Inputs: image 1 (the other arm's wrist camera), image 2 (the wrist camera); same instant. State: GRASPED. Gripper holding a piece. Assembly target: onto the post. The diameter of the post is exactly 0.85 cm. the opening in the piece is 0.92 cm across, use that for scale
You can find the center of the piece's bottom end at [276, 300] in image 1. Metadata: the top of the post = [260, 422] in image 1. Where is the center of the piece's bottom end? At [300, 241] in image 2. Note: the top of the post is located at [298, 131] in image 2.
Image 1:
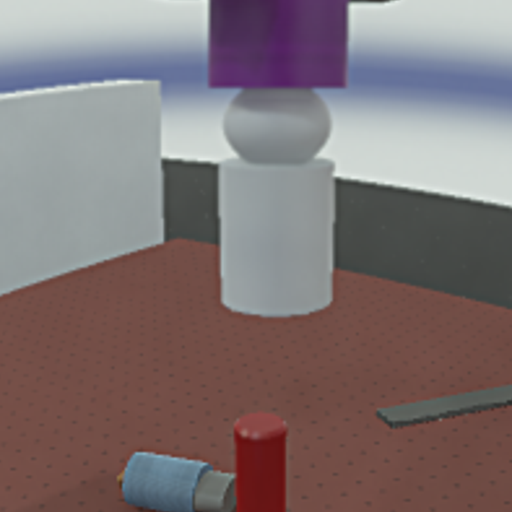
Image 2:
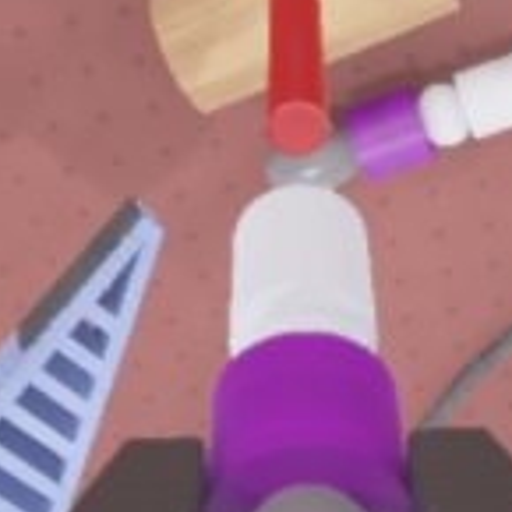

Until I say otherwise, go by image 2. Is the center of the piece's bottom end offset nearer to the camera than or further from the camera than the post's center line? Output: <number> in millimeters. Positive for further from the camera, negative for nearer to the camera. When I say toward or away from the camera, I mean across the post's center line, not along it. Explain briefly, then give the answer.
Image 2: leading end at [300, 241], post at [298, 131]
Image 1: leading end at [276, 300], post at [260, 422]
Let g be the gap along the axis, d the offset away from image 2's camera, and s the offset to the right in image 2
s ≈ -0.1 mm
In image 2 it looks 13.3 mm out along the axis: 0.47 g + 0.88 d = 13.3
In image 1 it looks 18.0 mm out along the axis: 0.89 g - 0.33 d + 0.3 s = 18.0
Solving: g = 21.6 mm, d = 3.6 mm
=> 3.6
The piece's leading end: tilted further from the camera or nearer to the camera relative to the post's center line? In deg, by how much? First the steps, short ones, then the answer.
If it were straight, the piece would be seen about 33° from end-on
It's seen about 32° from end-on
Its rear end leans 33 - 32 = 1° nearer to the camera, so its leading end points further from the camera
=> 1 degree further
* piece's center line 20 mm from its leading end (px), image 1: [277, 166]
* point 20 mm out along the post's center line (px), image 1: [260, 304]
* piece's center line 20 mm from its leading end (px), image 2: [303, 338]
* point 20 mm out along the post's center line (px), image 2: [300, 209]
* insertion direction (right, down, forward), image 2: [-0.02, -0.57, 0.82]
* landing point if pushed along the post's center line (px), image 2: [298, 155]
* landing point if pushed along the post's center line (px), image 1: [275, 429]
